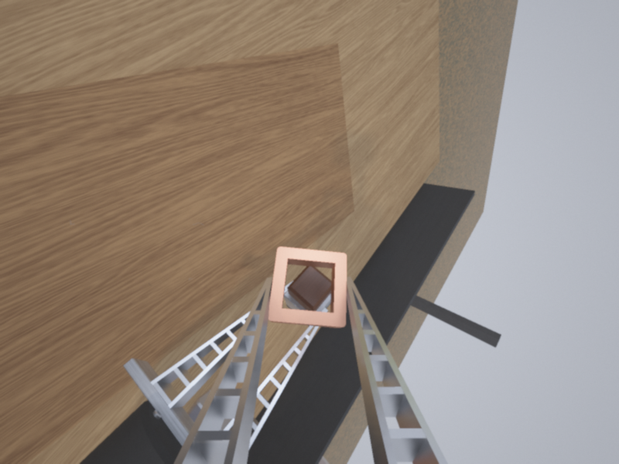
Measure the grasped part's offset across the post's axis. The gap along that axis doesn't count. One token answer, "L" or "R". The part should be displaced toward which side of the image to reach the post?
R
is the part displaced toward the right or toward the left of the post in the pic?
toward the left
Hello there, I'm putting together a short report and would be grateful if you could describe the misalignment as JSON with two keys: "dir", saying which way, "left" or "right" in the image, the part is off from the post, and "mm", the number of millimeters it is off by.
{"dir": "left", "mm": 3}
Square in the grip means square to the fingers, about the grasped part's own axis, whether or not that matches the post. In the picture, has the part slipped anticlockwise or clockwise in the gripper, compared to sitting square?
clockwise
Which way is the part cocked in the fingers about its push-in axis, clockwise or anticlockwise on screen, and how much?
clockwise, 5°
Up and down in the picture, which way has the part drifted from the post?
Down
